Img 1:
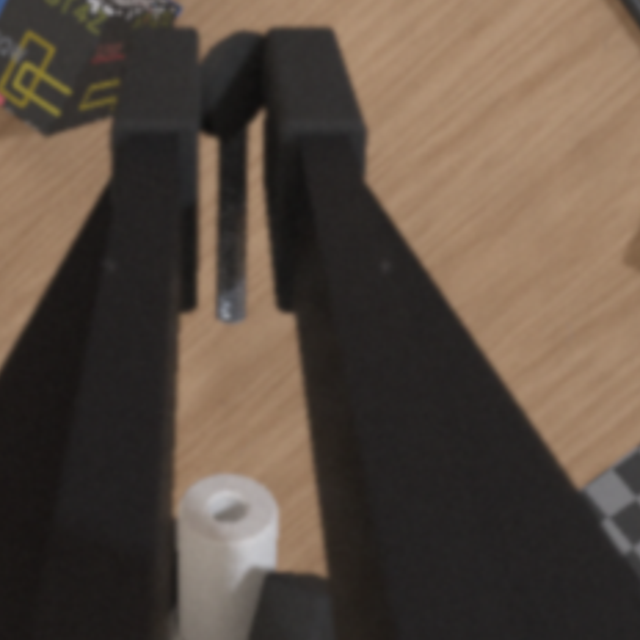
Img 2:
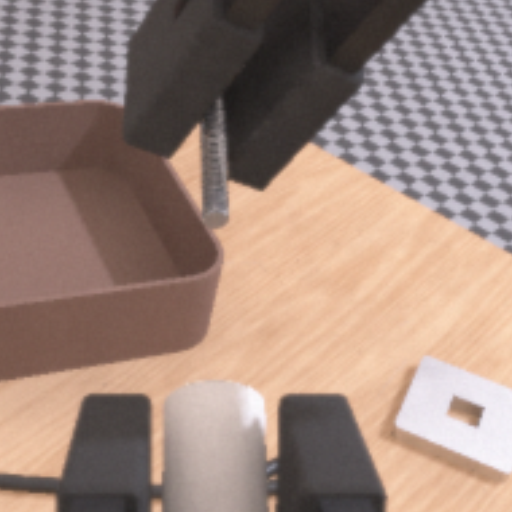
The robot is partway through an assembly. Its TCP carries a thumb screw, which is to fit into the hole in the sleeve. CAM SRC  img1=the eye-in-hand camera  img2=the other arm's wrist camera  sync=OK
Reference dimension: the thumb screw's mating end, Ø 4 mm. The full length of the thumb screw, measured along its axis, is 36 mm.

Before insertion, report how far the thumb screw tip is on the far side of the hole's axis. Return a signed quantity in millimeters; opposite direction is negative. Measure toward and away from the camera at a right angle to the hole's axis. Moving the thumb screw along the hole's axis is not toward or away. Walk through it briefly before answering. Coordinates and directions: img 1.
Img 1: tip at (230, 316), hole at (227, 507)
Img 2: tip at (215, 220), hole at (213, 403)
Let g be the gap along the axis, d the offset away from img 1's camera, and s the offset to the right in img 1
s ≈ 0.1 mm
In img 1 it looks 21.0 mm out along the axis: 0.75 g + 0.66 d = 21.0
In img 2 it looks 25.9 mm out along the axis: 0.87 g - 0.43 d - 0.22 s = 25.9
Solving: g = 29.1 mm, d = -1.3 mm
So: -1.3

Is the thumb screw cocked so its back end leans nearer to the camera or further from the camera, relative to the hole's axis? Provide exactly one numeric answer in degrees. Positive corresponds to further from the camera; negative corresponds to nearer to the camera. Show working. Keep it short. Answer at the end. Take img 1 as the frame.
If it were straight, the thumb screw would be seen about 58° from end-on
It's seen about 60° from end-on
Its back end leans 60 - 58 = 2° further from the camera, so its tip points nearer to the camera
So: 2
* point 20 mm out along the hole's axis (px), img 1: (229, 373)
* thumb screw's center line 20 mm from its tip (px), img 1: (232, 164)
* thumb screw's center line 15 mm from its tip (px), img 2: (213, 144)
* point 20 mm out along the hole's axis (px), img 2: (212, 276)
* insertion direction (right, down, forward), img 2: [0.00, 0.85, -0.53]
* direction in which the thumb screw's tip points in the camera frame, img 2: [0.02, 0.83, -0.56]
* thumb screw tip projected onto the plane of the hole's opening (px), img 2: (219, 399)
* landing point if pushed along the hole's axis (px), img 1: (228, 514)

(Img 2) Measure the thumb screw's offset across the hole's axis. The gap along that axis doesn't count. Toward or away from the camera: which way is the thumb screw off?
Toward the camera

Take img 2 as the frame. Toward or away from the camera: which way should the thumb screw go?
Away from the camera
